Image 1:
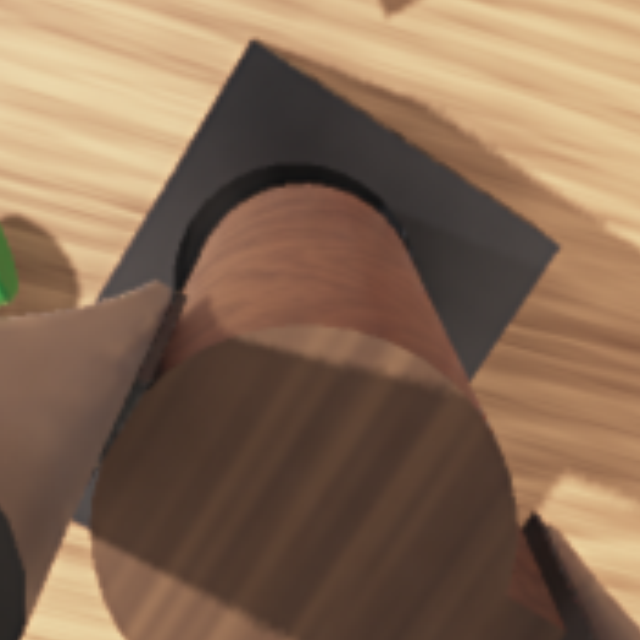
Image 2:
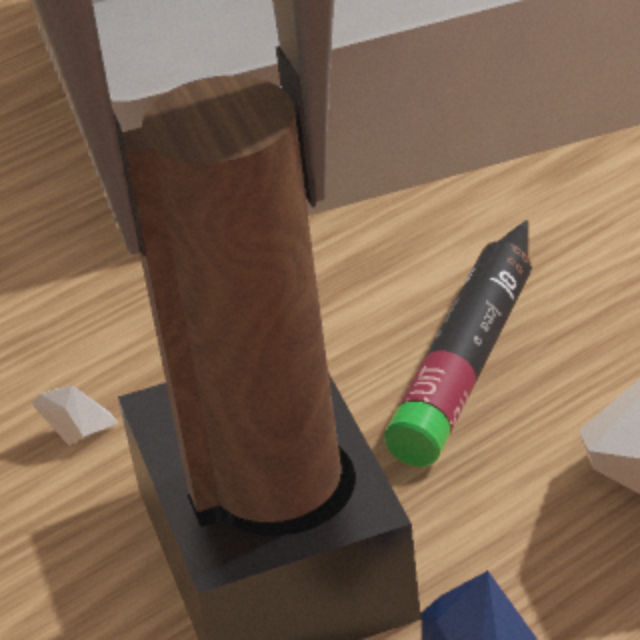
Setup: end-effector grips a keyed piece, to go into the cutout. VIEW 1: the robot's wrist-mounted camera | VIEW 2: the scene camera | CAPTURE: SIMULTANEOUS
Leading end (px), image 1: (305, 298)
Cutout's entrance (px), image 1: (295, 288)
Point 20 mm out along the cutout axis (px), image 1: (294, 310)
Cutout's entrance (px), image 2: (283, 482)
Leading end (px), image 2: (275, 474)
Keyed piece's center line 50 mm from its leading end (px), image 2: (252, 329)
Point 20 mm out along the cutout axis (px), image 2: (274, 427)
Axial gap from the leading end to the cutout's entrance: 3.9 mm
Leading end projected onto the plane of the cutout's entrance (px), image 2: (277, 484)
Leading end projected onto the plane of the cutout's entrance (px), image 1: (305, 293)

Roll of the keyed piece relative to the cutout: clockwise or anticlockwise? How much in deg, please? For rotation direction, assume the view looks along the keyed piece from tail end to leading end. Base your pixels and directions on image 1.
0 degrees
